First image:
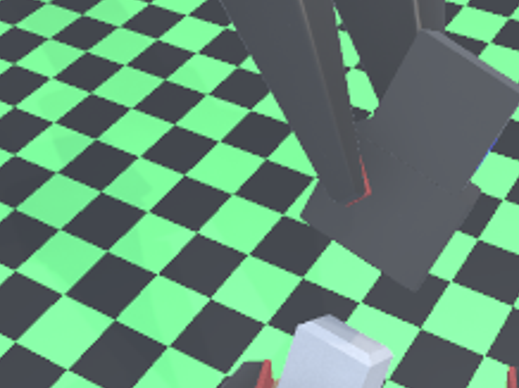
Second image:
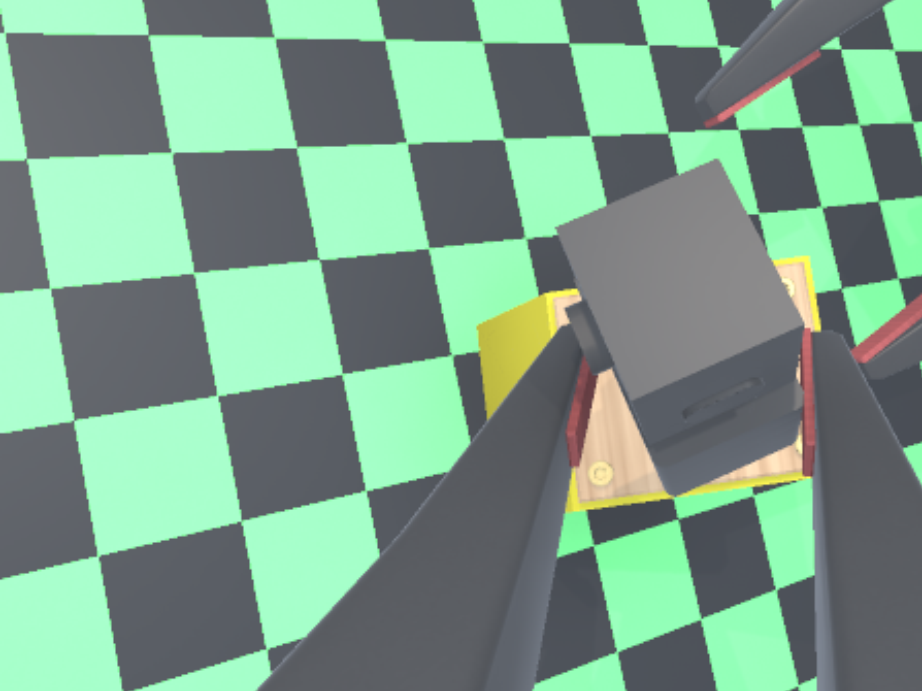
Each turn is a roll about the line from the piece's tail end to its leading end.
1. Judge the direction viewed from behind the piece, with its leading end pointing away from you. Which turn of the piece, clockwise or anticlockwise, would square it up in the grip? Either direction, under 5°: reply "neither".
Clockwise
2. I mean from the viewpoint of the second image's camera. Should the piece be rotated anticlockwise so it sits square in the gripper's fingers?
No
